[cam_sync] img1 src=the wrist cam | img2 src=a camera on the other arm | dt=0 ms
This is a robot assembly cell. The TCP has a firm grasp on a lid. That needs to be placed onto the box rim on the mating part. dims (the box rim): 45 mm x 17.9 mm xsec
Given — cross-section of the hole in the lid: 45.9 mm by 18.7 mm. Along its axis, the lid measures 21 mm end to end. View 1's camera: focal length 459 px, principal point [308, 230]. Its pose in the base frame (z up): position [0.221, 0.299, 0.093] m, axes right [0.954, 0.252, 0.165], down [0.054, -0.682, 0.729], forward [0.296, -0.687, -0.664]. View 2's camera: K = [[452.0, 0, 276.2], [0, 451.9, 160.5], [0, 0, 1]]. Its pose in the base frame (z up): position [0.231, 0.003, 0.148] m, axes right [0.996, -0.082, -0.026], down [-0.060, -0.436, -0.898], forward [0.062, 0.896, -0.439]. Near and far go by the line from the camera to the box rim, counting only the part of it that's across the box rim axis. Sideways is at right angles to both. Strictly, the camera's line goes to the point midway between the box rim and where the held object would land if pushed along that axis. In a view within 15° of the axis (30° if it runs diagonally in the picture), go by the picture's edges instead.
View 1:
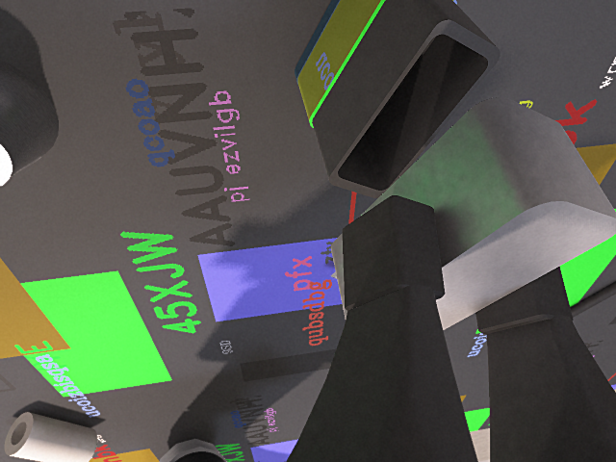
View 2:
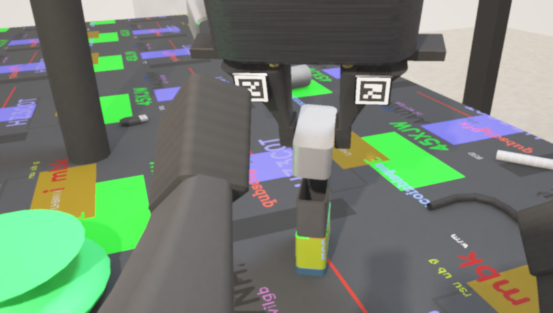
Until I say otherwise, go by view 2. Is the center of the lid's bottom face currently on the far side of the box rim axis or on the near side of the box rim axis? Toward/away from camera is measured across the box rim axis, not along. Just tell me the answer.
Near side

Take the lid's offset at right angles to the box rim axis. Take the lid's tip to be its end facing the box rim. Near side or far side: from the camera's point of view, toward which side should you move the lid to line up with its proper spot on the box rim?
Far side

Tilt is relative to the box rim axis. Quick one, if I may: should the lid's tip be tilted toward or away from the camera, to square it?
Toward

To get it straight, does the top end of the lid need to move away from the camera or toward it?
Away

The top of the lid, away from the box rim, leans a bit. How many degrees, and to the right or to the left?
3° to the right

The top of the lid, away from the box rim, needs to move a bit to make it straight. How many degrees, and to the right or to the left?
3° to the left
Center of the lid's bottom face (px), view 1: [431, 196]
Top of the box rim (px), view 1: [407, 123]
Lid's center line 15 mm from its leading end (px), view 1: [455, 261]
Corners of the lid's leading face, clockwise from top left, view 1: [322, 250], [489, 88], [572, 127], [396, 263]
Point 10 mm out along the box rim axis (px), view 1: [421, 150]
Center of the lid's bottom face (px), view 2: [314, 154]
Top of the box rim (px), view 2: [314, 184]
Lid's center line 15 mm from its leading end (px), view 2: [315, 133]
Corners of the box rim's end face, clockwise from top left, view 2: [304, 167], [330, 169], [326, 204], [295, 202]
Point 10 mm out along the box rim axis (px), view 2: [314, 170]
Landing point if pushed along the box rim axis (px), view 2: [313, 186]
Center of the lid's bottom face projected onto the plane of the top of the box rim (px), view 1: [399, 132]

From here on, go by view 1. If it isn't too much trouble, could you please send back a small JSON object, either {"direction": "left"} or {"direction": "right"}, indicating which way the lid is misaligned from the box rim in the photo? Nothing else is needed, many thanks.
{"direction": "left"}

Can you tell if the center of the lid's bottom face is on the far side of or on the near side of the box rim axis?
Far side

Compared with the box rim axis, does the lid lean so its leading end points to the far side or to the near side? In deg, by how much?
7 degrees to the near side
